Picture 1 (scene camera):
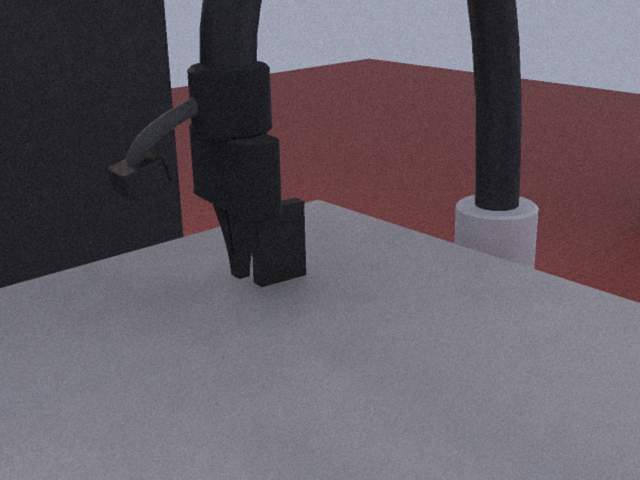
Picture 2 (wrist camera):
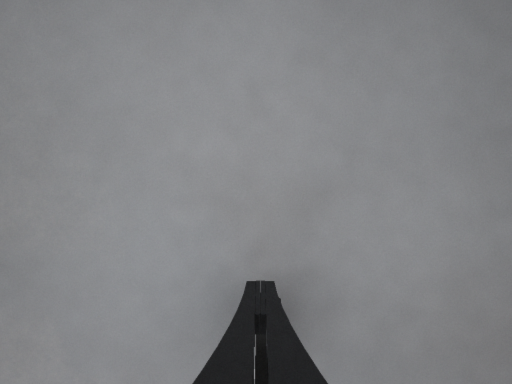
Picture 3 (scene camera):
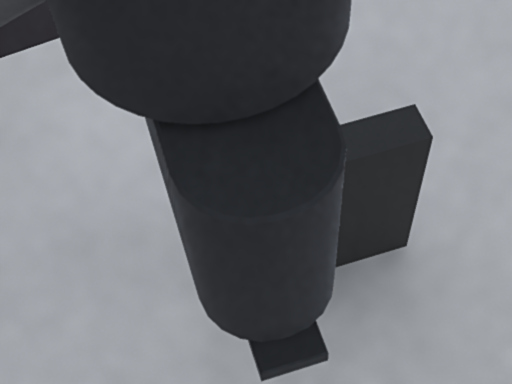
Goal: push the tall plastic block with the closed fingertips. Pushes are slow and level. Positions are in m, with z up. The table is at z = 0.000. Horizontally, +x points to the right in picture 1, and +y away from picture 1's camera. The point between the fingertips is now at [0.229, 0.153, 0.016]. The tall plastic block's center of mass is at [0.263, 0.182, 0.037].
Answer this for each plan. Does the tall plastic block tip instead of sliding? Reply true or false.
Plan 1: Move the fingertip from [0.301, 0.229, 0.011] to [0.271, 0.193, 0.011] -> false
